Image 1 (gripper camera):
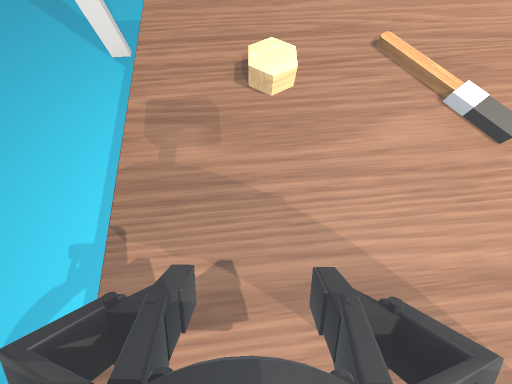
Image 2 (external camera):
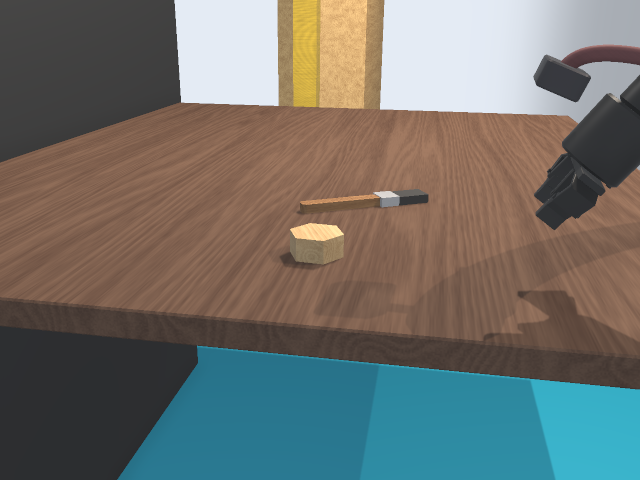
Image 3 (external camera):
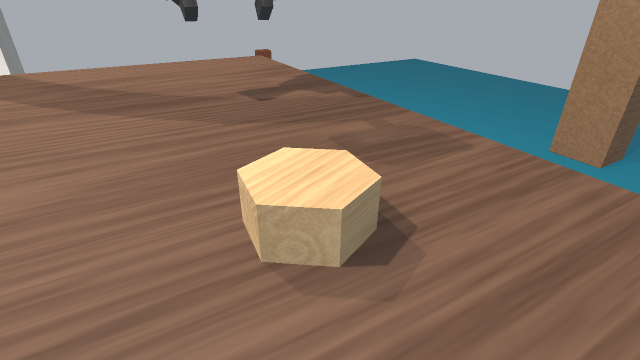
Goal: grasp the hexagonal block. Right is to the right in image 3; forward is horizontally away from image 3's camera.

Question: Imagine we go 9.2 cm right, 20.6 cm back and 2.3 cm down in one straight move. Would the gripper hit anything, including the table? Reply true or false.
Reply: false
